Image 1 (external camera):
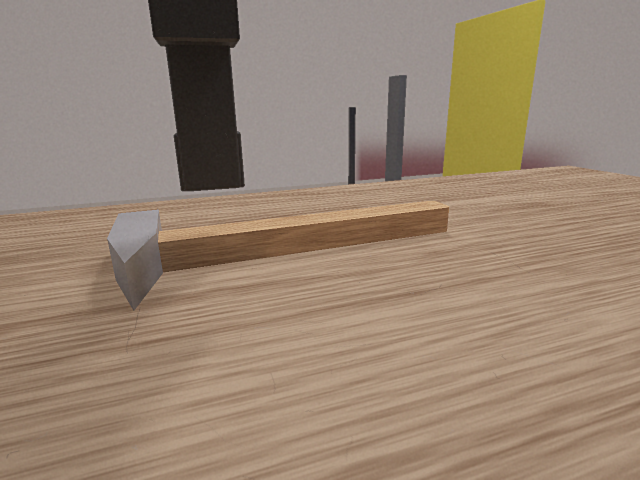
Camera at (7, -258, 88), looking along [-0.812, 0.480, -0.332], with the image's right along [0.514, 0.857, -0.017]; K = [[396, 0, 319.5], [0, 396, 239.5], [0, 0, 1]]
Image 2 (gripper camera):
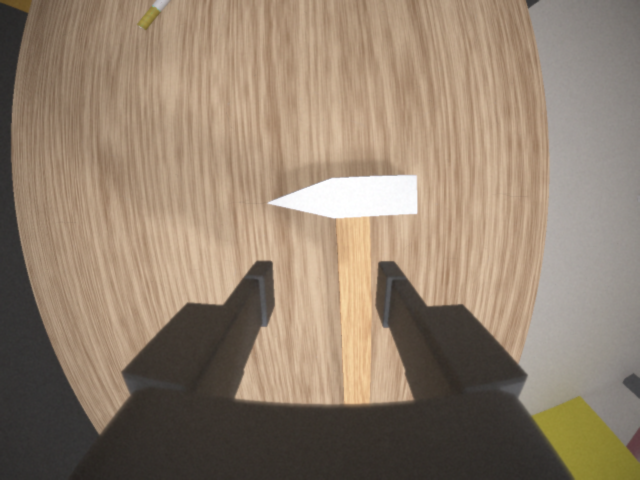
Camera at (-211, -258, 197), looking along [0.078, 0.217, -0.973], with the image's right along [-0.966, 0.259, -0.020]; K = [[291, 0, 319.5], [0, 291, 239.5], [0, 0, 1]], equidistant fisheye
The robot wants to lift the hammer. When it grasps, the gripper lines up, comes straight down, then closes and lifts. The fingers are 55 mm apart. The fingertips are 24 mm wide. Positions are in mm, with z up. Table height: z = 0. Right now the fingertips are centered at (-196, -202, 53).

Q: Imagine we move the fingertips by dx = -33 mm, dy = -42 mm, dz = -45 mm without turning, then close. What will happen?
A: A finger hits the hammer on the way in.

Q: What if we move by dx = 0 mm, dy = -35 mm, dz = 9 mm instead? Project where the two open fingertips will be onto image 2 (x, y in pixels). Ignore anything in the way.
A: (249, 225) and (364, 225)

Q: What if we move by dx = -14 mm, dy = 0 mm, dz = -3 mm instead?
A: (299, 276) and (400, 275)

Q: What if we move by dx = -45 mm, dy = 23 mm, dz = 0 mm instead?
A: (366, 303) and (457, 299)

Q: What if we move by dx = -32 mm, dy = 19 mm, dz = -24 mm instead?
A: (339, 285) and (424, 284)

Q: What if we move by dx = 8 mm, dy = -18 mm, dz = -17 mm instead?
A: (257, 248) and (351, 248)

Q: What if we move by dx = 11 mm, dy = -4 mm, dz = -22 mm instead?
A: (261, 268) and (351, 269)

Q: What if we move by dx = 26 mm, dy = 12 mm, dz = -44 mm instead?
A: (255, 283) and (332, 285)
